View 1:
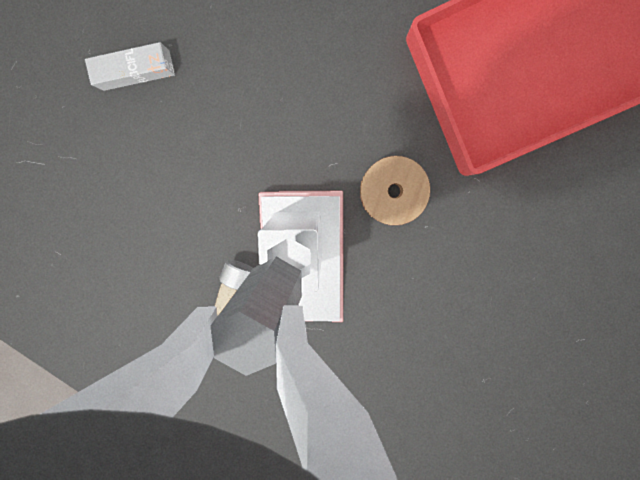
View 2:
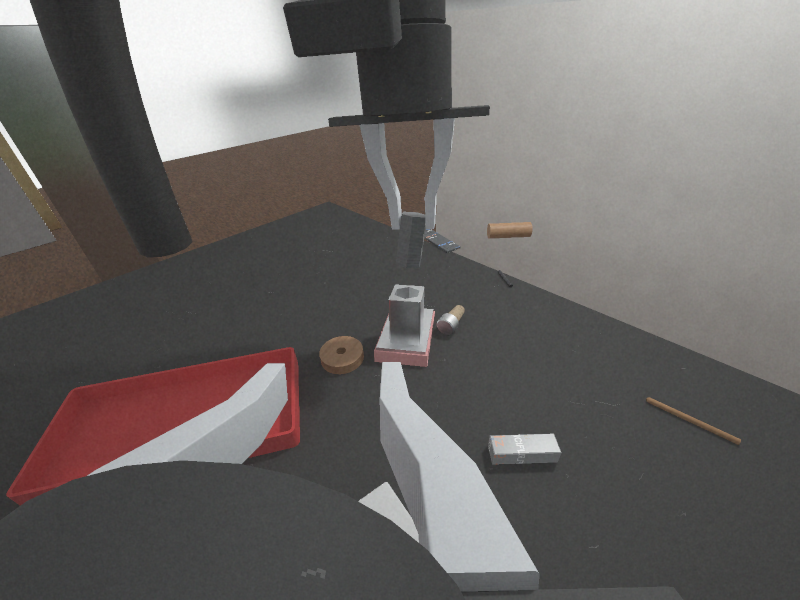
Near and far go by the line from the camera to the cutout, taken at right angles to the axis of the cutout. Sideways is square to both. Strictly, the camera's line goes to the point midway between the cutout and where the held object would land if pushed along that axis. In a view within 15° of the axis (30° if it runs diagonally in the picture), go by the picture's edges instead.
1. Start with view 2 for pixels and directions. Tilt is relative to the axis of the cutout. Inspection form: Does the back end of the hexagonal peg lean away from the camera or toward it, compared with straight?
The back end leans 4° away from the camera.
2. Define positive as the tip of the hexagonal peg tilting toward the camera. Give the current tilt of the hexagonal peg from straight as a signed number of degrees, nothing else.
4
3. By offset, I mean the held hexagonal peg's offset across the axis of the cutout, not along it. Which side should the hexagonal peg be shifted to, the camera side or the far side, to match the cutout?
The far side, 0.9 mm.
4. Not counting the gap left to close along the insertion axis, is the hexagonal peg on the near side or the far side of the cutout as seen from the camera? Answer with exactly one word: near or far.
near
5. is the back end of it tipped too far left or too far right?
right
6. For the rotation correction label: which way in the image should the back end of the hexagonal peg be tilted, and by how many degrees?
Left, 7°
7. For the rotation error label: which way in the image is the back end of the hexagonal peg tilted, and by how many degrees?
Right, 7°
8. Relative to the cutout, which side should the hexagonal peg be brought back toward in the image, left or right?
Left
